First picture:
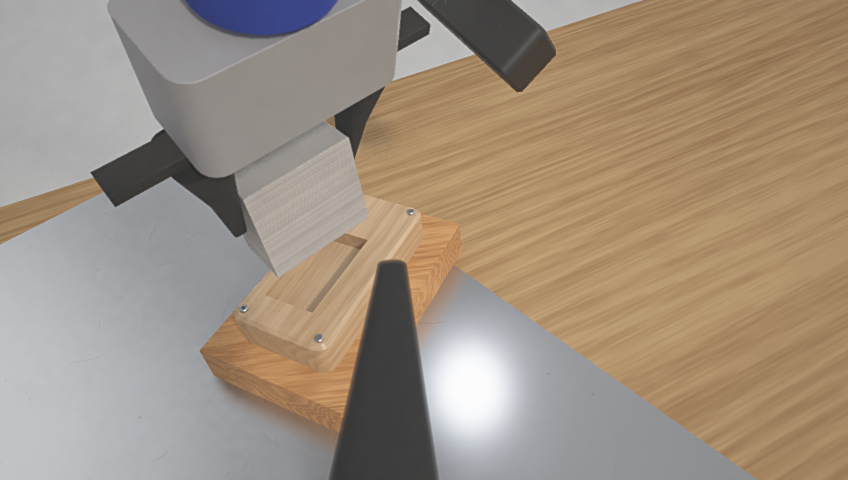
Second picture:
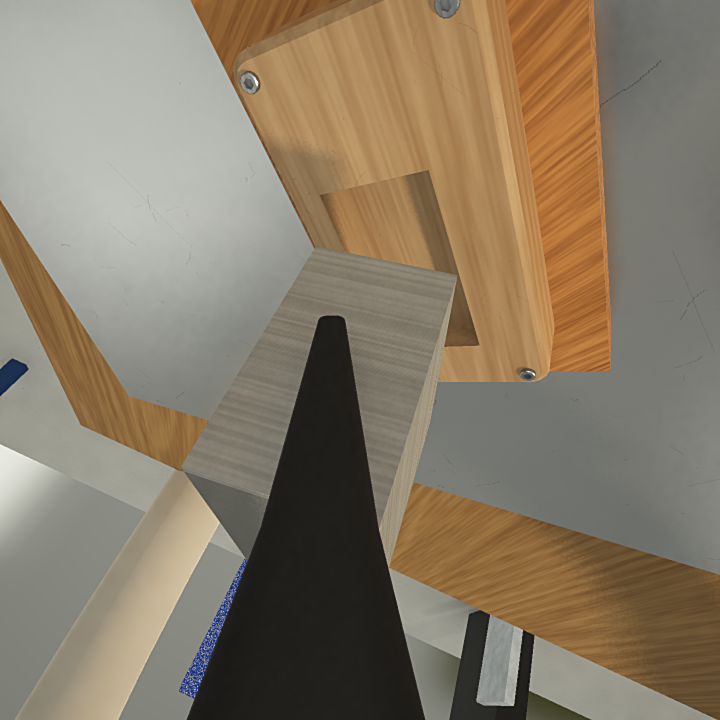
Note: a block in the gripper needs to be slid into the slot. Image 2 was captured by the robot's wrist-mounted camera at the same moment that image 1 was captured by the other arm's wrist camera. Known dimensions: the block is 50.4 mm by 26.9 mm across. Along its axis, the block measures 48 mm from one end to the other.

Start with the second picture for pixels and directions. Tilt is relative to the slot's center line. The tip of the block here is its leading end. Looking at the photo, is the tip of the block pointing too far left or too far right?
It's pointing too far left.
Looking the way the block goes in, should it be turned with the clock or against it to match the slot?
Against it
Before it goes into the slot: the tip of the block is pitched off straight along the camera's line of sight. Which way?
Toward the lens
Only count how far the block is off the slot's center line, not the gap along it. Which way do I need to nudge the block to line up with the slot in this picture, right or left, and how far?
Left, 2 mm
